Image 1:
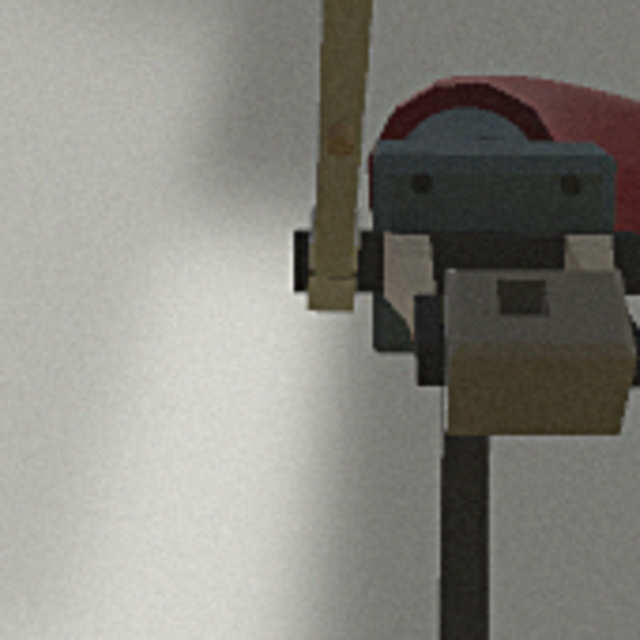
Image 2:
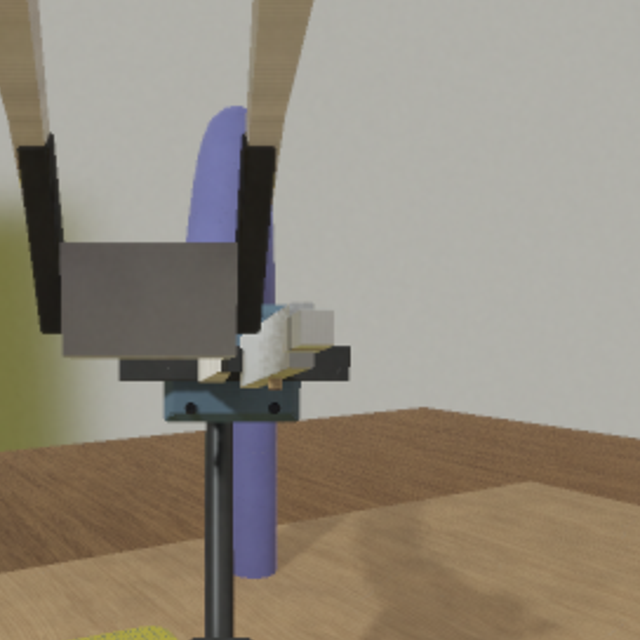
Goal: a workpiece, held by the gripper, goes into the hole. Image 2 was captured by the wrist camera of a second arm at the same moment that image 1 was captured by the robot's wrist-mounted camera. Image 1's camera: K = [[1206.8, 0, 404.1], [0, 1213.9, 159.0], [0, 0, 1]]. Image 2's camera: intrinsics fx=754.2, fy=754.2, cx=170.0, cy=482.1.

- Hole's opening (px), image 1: (522, 297)
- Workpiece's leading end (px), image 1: (331, 294)
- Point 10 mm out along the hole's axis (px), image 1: (528, 255)
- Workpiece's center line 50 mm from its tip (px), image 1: (344, 52)
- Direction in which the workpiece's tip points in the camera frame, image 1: [-0.08, 0.70, 0.71]
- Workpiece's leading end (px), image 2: (317, 327)
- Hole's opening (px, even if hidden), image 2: (165, 302)
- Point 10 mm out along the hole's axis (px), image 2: (165, 307)
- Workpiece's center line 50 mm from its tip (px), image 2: (270, 351)
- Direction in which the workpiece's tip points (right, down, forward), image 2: [0.06, 0.07, -1.00]
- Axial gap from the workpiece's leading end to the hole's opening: 5.5 mm
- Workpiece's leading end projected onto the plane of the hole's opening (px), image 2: (322, 325)
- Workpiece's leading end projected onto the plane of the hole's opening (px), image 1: (331, 317)

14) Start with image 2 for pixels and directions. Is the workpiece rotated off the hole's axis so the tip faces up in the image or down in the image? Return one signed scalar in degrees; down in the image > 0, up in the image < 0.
-4

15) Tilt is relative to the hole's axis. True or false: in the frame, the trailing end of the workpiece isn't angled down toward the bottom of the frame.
False

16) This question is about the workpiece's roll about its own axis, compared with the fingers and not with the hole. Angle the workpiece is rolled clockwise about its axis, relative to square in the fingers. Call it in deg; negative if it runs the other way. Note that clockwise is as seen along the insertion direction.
0

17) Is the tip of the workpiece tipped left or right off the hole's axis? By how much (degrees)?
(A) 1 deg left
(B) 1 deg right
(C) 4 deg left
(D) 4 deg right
D

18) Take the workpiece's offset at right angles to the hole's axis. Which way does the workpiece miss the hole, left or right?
right

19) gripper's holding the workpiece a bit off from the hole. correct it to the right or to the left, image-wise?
to the left

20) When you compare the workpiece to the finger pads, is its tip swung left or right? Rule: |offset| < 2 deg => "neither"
Right

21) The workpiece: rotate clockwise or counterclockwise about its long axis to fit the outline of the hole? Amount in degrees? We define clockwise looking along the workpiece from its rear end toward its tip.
0 deg

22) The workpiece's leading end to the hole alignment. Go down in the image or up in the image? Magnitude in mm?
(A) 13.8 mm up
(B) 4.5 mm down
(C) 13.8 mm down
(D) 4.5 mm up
D

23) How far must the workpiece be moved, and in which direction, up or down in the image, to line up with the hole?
4.5 mm up

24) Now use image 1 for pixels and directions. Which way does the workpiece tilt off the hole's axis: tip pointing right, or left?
Left
